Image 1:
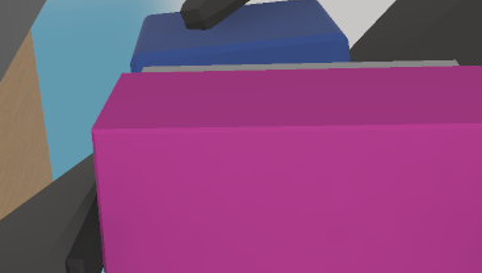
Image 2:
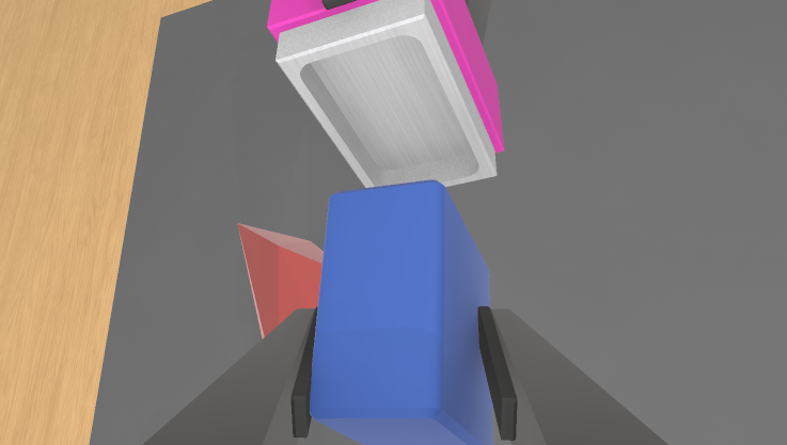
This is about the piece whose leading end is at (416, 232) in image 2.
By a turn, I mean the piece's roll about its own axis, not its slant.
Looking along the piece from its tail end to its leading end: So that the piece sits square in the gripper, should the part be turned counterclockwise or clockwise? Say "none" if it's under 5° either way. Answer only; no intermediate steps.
Clockwise
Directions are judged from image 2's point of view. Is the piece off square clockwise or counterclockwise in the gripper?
Counterclockwise
